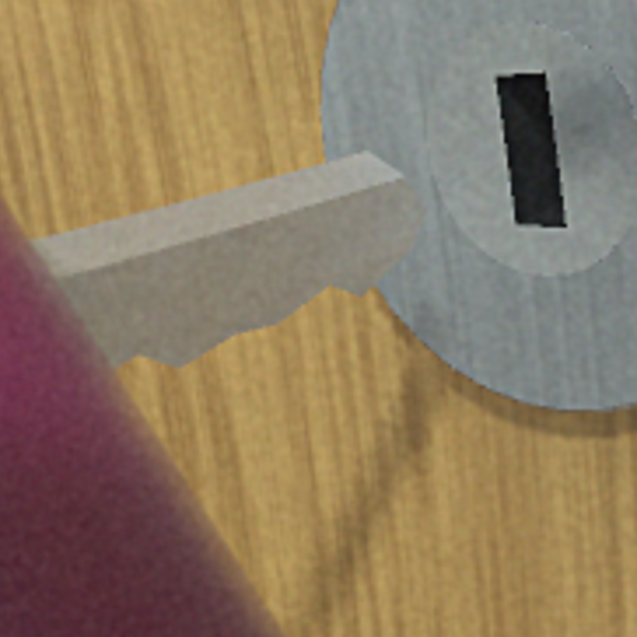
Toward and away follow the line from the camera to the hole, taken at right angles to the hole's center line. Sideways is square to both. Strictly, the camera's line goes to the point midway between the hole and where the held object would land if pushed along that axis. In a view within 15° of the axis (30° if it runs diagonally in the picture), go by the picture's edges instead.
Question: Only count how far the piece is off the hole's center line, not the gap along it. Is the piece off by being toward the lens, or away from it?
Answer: Away from the lens, 3 mm.
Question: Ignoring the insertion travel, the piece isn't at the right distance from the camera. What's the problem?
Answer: It's too far from the camera.
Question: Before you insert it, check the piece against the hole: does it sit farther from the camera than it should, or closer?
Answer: Farther
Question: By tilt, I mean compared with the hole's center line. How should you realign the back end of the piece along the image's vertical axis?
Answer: Tilt it down
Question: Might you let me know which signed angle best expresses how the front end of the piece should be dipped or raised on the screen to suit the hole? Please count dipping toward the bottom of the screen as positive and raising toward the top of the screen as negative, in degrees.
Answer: -4.5°
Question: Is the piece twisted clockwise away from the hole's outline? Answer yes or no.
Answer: Yes
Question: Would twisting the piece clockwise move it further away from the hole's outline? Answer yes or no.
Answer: Yes
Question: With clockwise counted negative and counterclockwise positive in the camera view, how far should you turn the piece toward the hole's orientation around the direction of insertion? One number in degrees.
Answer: +29.8°
